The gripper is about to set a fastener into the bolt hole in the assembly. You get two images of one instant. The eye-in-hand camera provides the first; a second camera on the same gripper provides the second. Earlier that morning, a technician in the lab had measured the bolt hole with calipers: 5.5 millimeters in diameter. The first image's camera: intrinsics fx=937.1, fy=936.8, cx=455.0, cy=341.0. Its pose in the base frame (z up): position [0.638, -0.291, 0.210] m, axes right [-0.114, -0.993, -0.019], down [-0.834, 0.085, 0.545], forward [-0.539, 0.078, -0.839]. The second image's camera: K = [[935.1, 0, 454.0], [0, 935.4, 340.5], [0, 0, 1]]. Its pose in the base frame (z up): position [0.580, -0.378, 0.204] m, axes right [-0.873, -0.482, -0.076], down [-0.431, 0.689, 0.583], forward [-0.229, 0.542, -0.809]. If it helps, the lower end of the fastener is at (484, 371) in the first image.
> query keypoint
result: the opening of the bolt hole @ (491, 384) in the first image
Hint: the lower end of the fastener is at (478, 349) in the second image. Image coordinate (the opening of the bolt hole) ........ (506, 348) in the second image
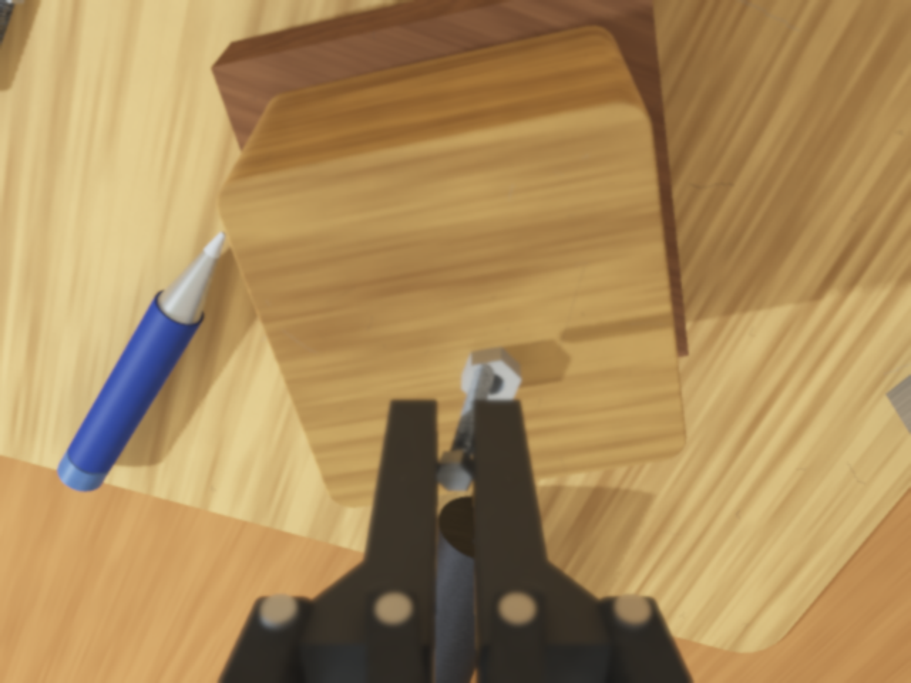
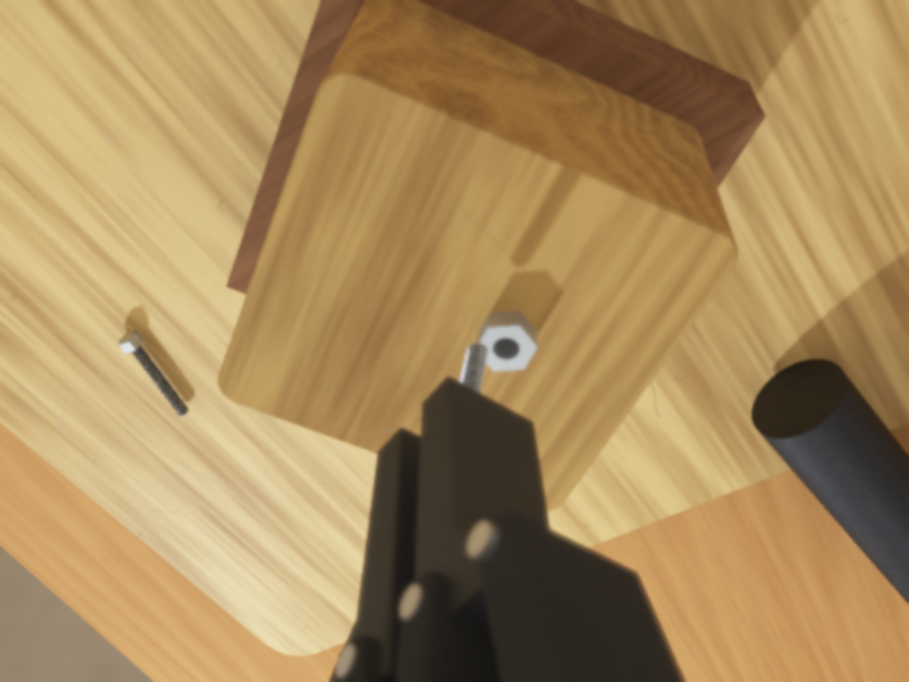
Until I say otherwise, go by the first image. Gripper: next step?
Tilt the fastener's rear end 10 deg right, pivoting on its leading end. Shift the fastener 1.2 mm right and 5.6 mm farther from the camera. Then slide it straight in.
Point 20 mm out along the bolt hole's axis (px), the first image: (492, 447)
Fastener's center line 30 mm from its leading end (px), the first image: (455, 471)
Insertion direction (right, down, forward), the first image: [0.02, -0.54, 0.84]
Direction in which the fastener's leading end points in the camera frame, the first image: [0.19, -0.54, 0.82]
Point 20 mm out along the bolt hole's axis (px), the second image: (502, 414)
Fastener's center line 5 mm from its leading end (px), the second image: (474, 367)
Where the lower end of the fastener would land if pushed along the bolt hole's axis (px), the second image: (479, 339)
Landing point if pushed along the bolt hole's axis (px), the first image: (484, 361)

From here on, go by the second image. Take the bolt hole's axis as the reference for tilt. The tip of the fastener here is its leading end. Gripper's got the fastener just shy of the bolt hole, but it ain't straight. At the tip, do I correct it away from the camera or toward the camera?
Away

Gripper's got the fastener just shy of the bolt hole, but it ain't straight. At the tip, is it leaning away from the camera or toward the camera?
Toward
